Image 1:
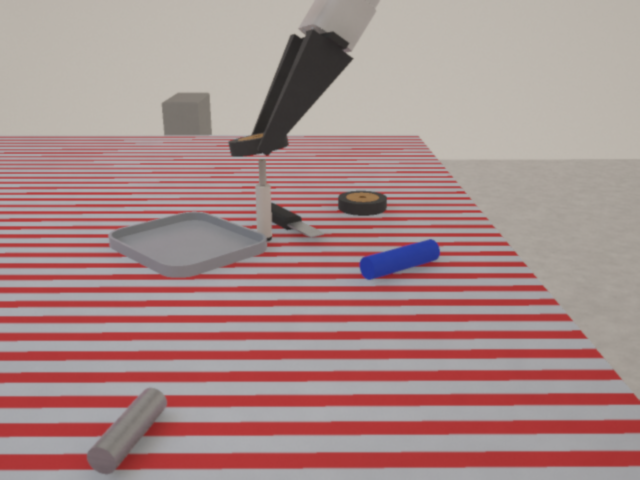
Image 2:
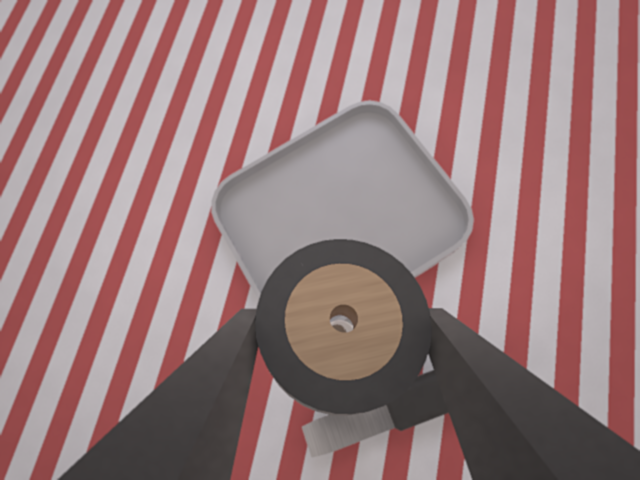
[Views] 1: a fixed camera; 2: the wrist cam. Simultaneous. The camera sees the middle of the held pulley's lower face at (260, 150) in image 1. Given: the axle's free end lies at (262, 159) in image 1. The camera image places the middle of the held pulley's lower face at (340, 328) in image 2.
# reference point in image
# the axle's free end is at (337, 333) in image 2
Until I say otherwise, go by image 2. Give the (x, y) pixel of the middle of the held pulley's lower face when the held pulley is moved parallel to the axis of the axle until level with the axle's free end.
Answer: (341, 329)

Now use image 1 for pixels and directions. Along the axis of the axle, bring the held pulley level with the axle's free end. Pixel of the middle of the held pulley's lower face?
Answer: (260, 159)

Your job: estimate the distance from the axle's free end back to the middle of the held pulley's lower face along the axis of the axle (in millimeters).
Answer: 8

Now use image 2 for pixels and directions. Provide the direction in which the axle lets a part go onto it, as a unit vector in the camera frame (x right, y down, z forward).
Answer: [0.08, 0.28, 0.95]

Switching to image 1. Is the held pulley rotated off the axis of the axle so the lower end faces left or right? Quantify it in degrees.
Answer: 10° right

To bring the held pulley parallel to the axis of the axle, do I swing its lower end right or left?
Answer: Left

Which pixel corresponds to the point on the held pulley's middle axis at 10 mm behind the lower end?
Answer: (257, 139)

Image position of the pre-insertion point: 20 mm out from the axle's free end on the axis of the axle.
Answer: (261, 137)

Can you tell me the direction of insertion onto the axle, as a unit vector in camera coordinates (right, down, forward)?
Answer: [0.00, 0.94, 0.35]

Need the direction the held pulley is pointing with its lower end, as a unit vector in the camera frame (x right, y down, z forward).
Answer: [0.18, 0.95, 0.27]

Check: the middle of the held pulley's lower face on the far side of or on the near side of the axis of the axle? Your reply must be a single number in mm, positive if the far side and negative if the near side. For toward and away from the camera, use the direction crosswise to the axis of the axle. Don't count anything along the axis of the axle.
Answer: 1

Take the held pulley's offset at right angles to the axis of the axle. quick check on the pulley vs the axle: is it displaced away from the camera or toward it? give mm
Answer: away from the camera, 1 mm

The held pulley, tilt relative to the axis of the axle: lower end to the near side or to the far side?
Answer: Near side

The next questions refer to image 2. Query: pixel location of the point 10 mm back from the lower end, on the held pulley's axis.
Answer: (343, 320)

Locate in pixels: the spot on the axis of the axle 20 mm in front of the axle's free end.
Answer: (334, 329)

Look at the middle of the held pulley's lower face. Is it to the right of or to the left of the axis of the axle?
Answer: Right

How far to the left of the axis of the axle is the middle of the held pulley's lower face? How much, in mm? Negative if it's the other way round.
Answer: -1

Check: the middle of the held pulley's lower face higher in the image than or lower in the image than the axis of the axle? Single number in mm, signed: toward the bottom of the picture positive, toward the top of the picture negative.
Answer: -1

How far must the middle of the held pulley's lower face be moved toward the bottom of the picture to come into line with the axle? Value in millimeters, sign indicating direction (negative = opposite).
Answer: 1
